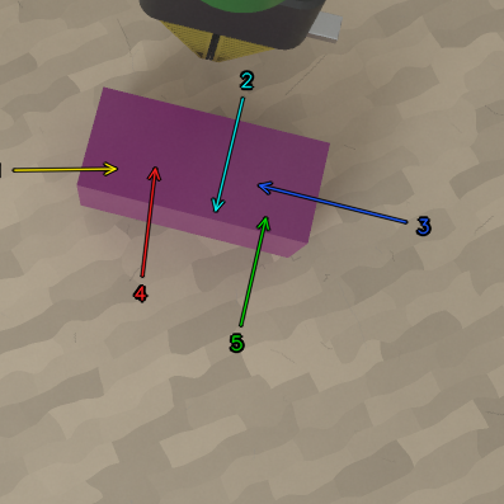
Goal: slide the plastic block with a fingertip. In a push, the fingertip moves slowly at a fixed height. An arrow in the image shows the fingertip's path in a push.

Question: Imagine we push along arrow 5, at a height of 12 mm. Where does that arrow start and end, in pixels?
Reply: From [240, 325] to [265, 218]

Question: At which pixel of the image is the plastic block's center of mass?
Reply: [199, 175]

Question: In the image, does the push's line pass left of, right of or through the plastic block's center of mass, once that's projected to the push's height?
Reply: Right of it

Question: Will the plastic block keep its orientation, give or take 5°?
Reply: No
